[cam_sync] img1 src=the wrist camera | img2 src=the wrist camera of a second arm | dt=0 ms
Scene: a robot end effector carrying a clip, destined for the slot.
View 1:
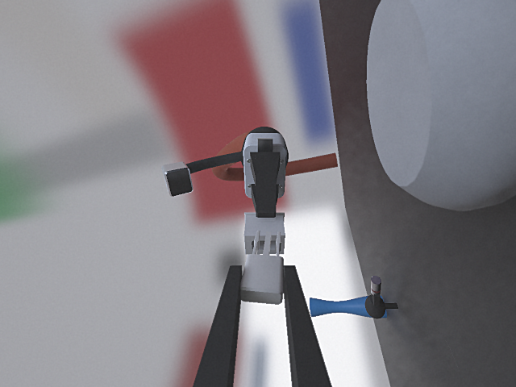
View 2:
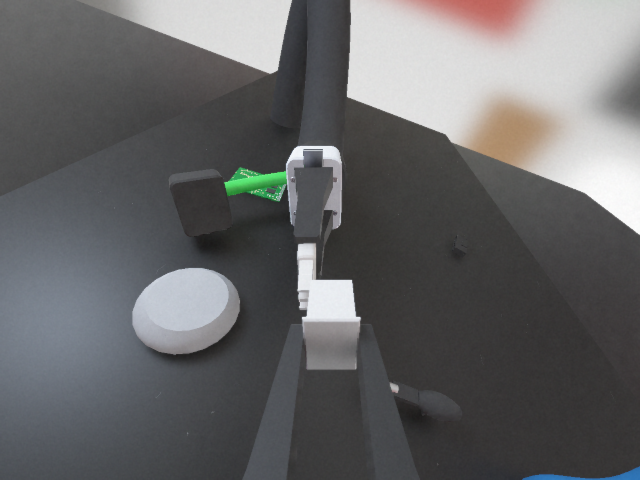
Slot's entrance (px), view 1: (264, 245)
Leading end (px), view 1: (268, 235)
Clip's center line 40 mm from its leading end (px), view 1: (262, 286)
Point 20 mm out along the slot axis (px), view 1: (264, 267)
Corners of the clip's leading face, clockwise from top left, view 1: (257, 230), (280, 231), (279, 240), (257, 239)
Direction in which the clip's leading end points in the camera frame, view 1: [0.09, -0.46, 0.88]
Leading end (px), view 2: (305, 300)
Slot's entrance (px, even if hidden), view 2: (331, 302)
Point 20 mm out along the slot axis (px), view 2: (331, 276)
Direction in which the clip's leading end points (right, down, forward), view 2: [0.05, 0.60, -0.80]
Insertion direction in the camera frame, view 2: [0.00, 0.51, -0.86]
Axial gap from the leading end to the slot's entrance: 4.2 mm
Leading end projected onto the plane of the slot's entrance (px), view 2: (305, 306)
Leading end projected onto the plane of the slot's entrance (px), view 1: (268, 231)

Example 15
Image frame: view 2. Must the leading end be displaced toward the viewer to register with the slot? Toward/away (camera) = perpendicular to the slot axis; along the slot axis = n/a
Yes

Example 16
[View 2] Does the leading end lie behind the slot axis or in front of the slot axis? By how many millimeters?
Behind, 3.6 mm

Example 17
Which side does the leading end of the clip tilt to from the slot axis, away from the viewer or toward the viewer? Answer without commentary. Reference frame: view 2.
Away

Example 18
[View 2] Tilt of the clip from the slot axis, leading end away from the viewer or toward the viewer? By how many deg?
Away, 6°

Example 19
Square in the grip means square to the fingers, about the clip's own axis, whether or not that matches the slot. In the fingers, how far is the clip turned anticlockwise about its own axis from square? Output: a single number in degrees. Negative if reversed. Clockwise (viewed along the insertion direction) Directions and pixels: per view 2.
0

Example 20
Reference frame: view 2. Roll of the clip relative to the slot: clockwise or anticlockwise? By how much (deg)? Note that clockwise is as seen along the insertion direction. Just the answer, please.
0°

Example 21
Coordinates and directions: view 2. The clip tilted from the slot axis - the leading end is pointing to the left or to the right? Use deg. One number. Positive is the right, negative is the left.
3

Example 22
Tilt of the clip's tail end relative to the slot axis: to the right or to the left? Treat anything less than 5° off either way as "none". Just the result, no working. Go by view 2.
none

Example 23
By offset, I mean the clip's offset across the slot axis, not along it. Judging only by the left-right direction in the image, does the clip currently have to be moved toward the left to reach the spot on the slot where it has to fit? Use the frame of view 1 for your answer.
Yes

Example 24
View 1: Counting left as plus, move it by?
3.0 mm
